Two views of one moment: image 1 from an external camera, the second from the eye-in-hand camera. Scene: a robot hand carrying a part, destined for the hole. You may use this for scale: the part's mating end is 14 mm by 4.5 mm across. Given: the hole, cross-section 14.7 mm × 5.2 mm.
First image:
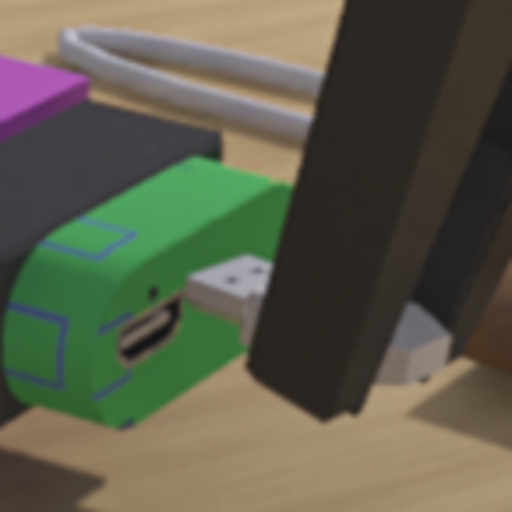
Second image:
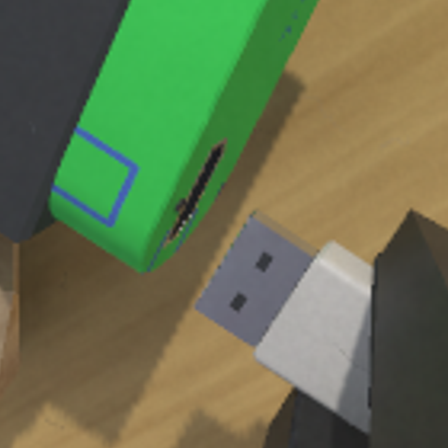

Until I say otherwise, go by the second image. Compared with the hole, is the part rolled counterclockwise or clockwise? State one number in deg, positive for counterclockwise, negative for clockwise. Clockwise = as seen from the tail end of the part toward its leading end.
-6.6

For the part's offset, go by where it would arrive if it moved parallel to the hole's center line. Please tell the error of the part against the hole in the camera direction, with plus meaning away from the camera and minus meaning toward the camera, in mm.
-7.8 mm

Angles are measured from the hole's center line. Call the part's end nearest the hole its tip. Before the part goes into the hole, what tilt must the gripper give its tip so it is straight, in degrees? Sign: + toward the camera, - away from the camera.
-4.3°

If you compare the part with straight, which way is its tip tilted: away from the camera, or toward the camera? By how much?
Toward the camera, 4.3 degrees
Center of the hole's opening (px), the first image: [150, 331]
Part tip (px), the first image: [213, 282]
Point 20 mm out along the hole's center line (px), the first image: [287, 369]
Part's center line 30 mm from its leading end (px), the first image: [419, 357]
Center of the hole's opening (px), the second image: [197, 190]
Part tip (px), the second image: [226, 255]
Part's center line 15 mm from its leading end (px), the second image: [332, 325]
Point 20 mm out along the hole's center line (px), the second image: [331, 277]
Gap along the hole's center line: 8.8 mm
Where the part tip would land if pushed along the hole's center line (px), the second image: [164, 215]
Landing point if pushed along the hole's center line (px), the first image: [152, 265]

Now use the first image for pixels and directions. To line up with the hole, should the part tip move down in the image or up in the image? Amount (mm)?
Down, 8.2 mm

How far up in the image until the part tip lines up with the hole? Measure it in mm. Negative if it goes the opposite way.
-8.2
